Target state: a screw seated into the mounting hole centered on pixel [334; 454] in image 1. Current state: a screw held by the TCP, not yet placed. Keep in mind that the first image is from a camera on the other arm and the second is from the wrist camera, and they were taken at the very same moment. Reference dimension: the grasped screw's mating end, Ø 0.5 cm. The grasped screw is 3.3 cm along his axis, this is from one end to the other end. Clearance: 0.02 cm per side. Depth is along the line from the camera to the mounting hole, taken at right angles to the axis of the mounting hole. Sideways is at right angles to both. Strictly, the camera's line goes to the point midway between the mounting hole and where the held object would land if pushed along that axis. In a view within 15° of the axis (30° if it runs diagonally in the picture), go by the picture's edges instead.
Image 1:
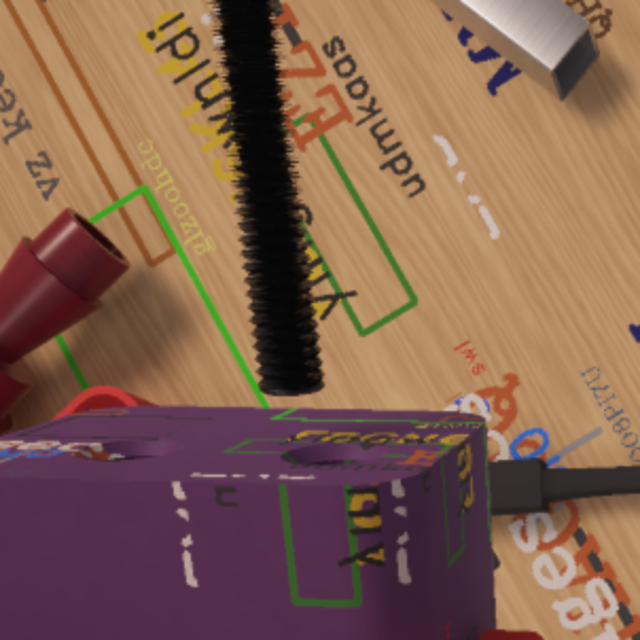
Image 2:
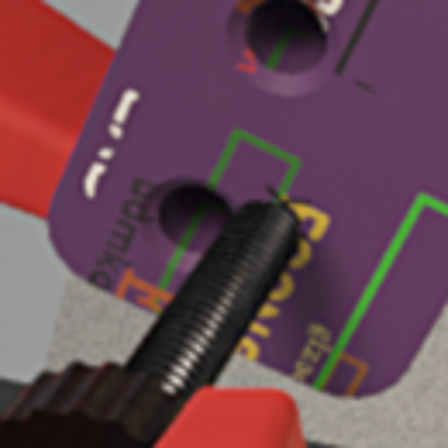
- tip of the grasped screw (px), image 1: (292, 389)
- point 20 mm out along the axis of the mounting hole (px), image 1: (306, 158)
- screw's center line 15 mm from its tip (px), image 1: (265, 177)
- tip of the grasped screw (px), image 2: (266, 230)
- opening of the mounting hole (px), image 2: (193, 226)
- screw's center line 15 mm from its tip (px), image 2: (194, 338)
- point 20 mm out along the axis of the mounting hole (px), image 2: (111, 378)
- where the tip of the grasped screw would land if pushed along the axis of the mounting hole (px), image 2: (278, 204)
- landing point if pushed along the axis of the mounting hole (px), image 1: (298, 440)
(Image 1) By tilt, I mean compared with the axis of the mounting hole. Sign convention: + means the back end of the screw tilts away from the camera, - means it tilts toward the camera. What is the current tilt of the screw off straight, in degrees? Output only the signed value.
-4
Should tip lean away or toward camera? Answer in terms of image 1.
toward
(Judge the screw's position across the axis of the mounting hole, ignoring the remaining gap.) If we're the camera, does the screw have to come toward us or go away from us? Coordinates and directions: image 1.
toward us
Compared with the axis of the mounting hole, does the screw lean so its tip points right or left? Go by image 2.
right
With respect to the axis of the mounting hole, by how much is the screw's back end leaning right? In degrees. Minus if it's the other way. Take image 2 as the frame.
-5
